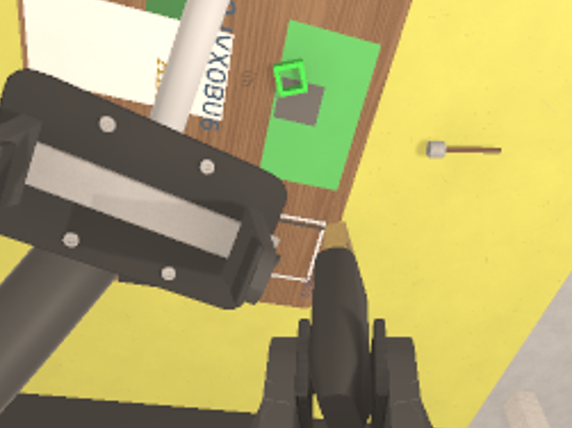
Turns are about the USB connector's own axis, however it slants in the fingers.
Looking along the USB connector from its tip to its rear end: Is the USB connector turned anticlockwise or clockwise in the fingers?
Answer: Clockwise
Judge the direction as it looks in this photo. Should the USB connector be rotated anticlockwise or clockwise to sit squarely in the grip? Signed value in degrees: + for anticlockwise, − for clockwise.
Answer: -14
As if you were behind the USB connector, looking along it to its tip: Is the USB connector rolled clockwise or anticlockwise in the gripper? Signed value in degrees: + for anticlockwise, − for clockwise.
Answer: 14
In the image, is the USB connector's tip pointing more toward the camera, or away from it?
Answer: Away
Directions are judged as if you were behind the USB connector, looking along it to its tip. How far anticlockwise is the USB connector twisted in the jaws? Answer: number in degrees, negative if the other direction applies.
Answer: 14
